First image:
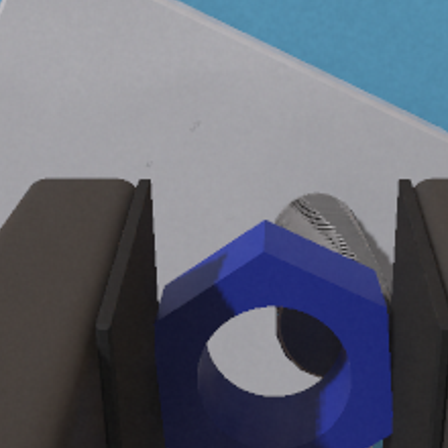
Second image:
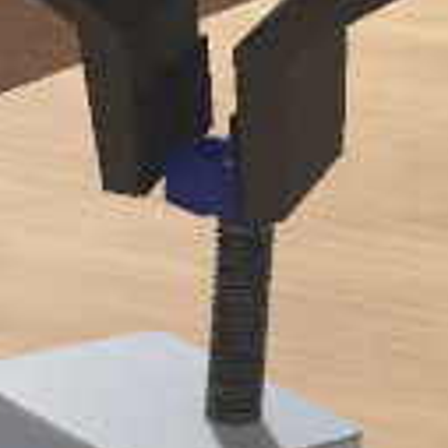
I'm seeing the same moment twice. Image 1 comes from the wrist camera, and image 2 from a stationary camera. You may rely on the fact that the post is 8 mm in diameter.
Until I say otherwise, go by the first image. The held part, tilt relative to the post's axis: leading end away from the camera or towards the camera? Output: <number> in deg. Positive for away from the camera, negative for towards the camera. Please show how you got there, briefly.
Leading end at [274, 332]
10 mm back along its center line: [274, 405]
If it were straight, that would be at [275, 393]
The difference has a component of 11.7 px away from the camera
At about 18.28 px/mm, that's 11.7 / 18.28 = 0.6 mm
Its rear end leans asin(0.6 / 10) = 3° that way, so its leading end points towards the camera
Answer: -3
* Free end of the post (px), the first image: [337, 323]
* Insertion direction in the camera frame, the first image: [-0.01, -0.17, 0.98]
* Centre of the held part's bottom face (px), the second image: [219, 200]
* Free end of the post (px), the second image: [246, 219]
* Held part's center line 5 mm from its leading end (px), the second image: [220, 164]
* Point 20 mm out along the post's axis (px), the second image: [256, 69]
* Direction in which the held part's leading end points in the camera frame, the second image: [-0.04, 0.99, 0.11]
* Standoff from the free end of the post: 1.8 mm
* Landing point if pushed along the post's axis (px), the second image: [218, 213]
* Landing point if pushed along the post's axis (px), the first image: [274, 324]
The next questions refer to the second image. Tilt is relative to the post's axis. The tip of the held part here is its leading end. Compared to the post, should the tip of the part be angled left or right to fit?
Left.
